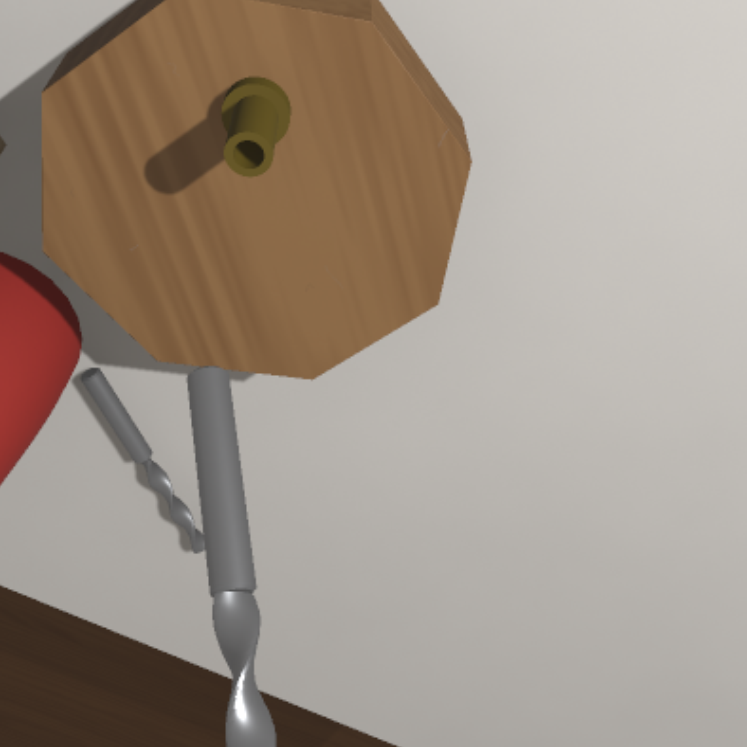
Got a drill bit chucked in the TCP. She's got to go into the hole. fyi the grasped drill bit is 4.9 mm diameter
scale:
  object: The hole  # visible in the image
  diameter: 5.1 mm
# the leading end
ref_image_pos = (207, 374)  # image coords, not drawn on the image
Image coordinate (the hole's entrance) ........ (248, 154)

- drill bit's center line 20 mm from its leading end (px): (226, 532)
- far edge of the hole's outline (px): (246, 168)

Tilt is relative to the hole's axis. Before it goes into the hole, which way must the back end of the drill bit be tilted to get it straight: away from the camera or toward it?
The back end must be tilted 23° toward the camera.

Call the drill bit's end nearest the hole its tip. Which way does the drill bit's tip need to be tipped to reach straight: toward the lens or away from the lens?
Away from the lens, by 23°.
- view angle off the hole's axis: 25°
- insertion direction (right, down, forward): [-0.08, -0.57, 0.82]
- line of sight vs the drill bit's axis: 61°
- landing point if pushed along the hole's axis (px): (248, 154)

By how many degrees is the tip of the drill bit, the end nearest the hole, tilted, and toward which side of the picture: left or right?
15° to the left
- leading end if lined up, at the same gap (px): (207, 373)
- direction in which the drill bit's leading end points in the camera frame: [-0.21, -0.85, 0.48]
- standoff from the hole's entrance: 61.8 mm
